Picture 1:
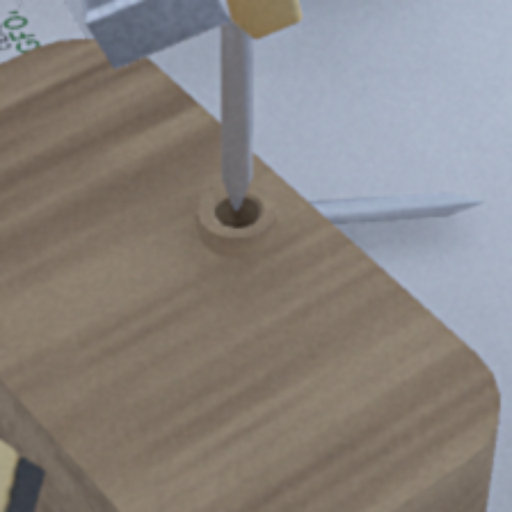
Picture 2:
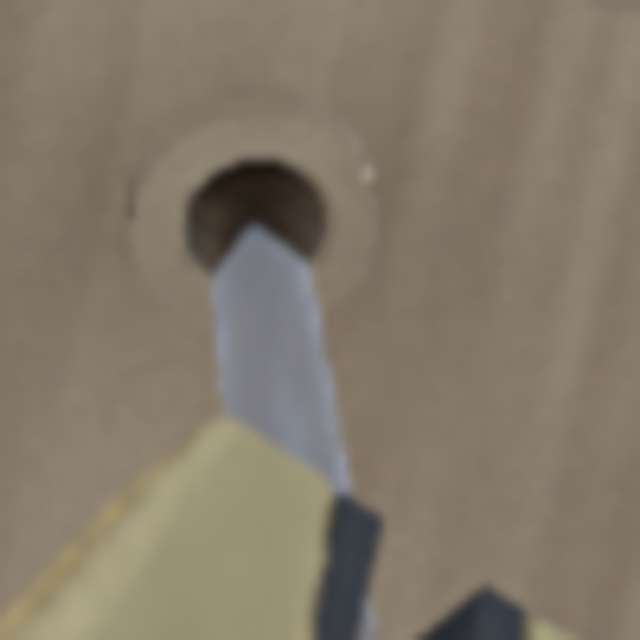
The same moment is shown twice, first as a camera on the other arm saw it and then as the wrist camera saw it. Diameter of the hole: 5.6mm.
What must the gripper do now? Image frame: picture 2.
It's lined up and straight, so push it straight in.
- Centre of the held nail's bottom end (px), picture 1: [236, 209]
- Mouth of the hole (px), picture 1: [237, 209]
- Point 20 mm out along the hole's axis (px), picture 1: [238, 87]
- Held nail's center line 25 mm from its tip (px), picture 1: [237, 53]
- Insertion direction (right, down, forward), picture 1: [-0.09, 0.74, 0.66]
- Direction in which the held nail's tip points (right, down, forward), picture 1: [-0.09, 0.74, 0.66]
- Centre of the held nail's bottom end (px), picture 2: [254, 232]
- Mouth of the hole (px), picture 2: [256, 228]
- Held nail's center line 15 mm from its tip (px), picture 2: [278, 397]
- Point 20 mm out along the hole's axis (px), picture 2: [289, 454]
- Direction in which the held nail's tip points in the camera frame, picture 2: [-0.26, -0.27, 0.93]
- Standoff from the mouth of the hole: 0.2 mm
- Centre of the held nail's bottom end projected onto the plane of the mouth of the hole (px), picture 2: [253, 230]
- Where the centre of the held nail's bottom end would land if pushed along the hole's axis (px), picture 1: [236, 210]

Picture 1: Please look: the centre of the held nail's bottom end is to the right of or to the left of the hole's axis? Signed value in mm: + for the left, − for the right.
+0.1
